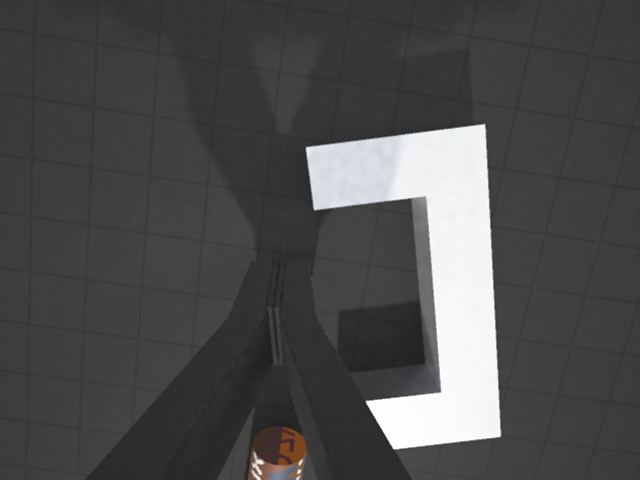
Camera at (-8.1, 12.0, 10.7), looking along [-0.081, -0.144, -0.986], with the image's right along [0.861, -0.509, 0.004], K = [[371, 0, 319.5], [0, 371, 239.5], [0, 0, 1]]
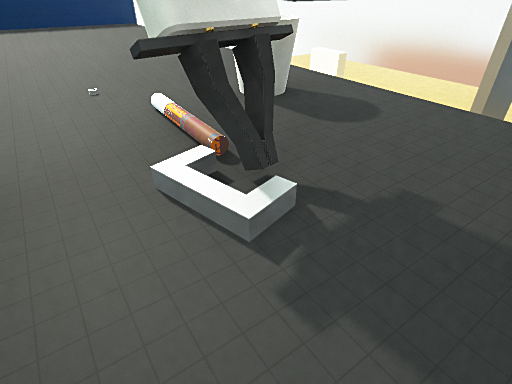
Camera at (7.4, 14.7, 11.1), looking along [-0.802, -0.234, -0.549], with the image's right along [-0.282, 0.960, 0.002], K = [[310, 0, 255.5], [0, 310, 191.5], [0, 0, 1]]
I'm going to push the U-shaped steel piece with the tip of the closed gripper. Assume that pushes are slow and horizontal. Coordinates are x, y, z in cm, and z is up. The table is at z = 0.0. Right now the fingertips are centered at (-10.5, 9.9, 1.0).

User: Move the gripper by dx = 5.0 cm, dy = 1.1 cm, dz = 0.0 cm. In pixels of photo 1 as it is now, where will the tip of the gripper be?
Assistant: (426, 159)

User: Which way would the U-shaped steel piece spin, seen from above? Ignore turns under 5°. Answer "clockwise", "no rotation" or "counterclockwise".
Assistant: clockwise
